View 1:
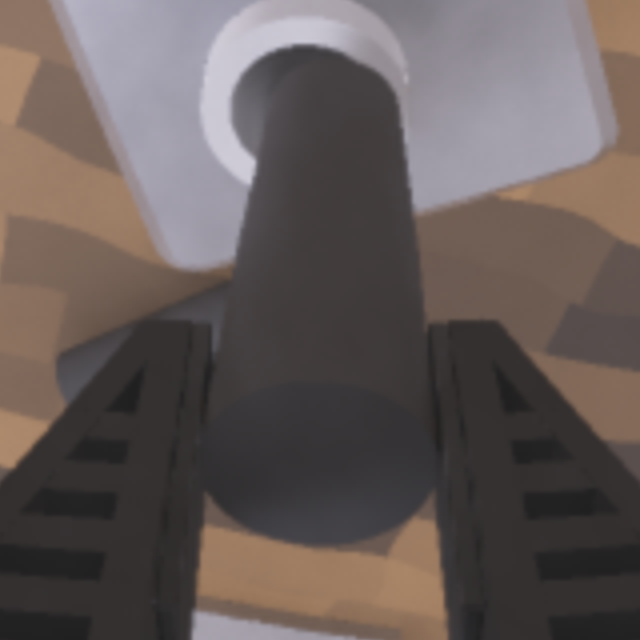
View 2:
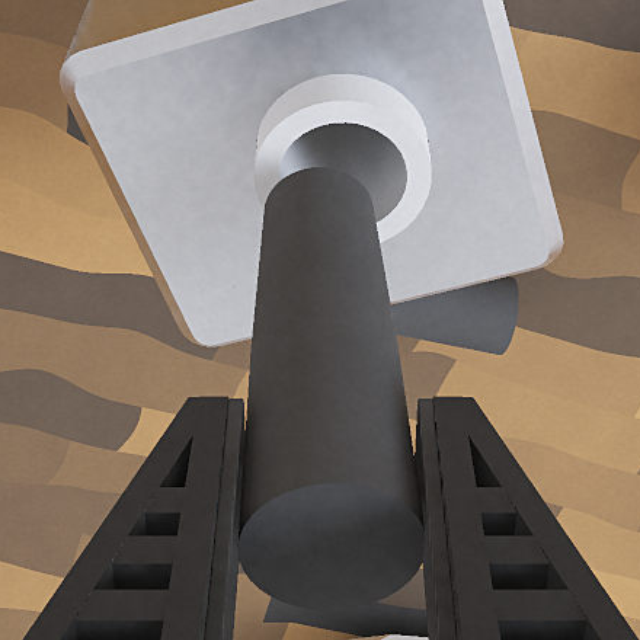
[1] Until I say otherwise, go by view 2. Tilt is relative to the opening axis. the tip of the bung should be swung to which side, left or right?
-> right

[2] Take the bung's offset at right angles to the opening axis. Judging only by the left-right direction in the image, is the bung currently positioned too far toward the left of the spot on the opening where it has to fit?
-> Yes

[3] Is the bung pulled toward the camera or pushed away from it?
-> pushed

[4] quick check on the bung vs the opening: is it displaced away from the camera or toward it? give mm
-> away from the camera, 1.7 mm
